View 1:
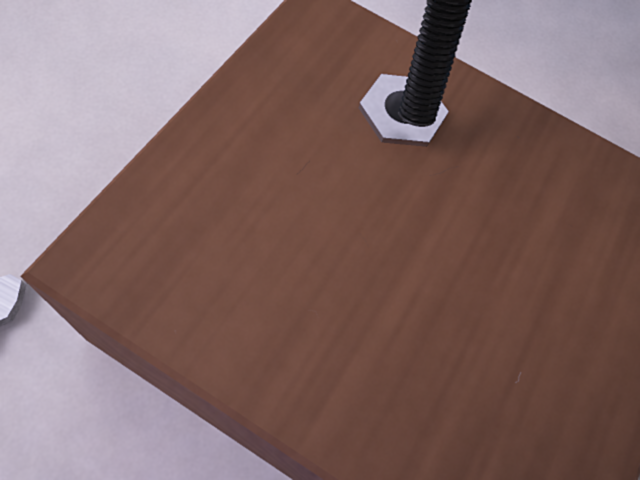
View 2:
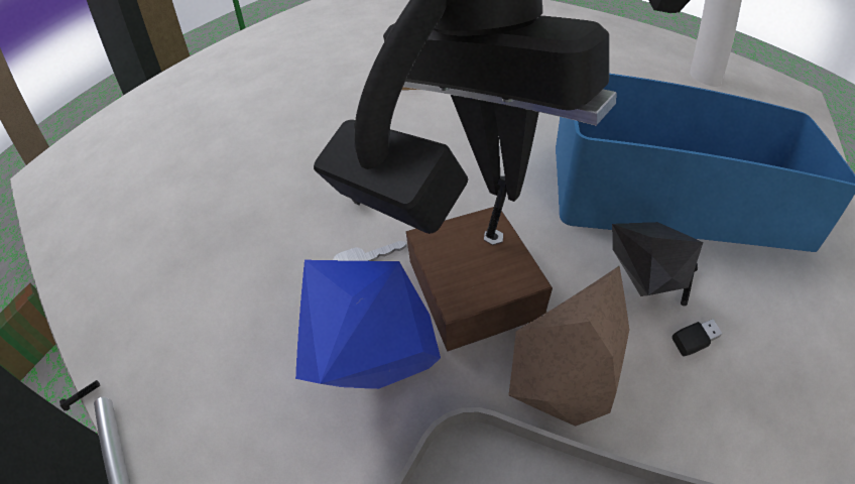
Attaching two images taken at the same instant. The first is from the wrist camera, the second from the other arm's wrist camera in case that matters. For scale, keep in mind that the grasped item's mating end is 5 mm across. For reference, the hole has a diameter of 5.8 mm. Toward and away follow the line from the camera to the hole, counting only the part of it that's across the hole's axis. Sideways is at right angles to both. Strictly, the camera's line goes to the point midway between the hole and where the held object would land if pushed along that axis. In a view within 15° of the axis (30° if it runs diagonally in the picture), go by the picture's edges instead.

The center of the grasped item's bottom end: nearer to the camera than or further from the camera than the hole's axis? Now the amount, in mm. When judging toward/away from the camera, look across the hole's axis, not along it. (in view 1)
nearer, 4.3 mm
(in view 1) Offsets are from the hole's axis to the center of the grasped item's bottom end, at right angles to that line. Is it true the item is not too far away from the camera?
Yes
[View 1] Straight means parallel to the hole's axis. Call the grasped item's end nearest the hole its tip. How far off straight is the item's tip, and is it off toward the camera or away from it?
20°, toward the camera
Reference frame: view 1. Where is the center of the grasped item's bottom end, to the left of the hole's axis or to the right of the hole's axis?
right
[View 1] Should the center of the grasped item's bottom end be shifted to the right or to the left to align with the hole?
left
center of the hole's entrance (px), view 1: (404, 107)
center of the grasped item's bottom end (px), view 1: (416, 117)
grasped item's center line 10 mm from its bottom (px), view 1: (437, 42)
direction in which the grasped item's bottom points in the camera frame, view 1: [-0.12, 0.72, 0.68]
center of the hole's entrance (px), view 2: (493, 236)
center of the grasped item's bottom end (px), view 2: (489, 236)
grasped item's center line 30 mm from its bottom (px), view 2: (503, 189)
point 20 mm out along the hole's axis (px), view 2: (495, 211)
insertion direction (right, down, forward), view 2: [0.06, 0.69, 0.72]
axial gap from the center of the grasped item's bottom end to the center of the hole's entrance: 4.0 mm
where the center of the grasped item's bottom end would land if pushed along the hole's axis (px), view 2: (489, 241)
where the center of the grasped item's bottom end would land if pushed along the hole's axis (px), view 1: (408, 135)
